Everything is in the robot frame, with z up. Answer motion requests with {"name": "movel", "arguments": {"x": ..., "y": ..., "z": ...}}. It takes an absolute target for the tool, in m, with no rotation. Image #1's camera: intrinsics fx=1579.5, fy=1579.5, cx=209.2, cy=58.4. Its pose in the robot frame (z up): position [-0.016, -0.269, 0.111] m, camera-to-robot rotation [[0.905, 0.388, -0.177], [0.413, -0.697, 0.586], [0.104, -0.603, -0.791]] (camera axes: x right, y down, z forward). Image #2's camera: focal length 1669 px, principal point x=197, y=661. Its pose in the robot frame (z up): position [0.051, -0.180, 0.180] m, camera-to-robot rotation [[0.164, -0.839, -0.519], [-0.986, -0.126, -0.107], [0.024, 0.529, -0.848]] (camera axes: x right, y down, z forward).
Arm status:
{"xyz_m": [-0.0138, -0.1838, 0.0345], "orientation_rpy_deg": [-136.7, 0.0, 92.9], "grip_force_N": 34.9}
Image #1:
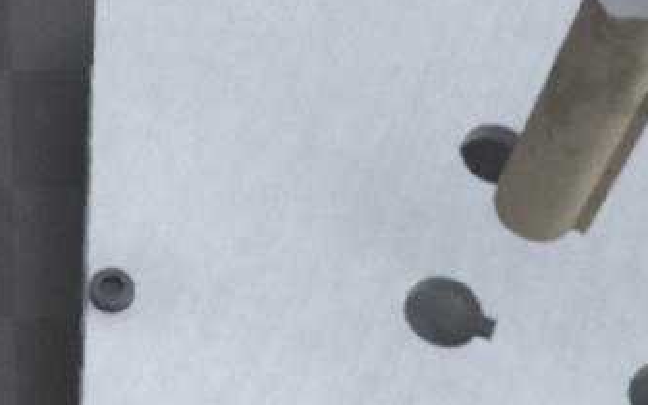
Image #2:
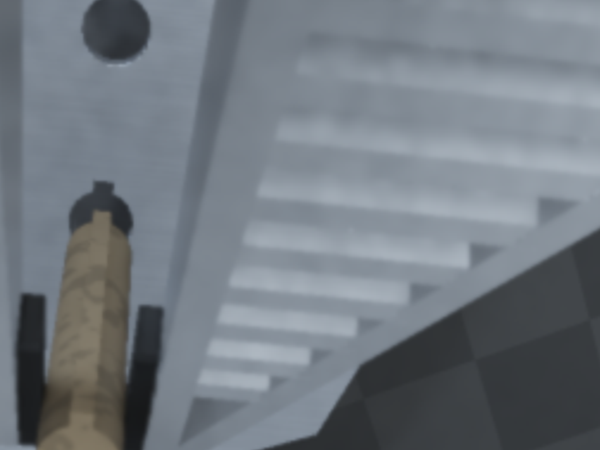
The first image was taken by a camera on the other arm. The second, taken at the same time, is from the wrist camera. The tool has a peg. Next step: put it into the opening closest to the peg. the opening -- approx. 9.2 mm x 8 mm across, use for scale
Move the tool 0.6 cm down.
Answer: {"name": "movel", "arguments": {"x": -0.0138, "y": -0.1838, "z": 0.0285}}
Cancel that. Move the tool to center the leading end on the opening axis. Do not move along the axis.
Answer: {"name": "movel", "arguments": {"x": -0.0172, "y": -0.1839, "z": 0.0345}}
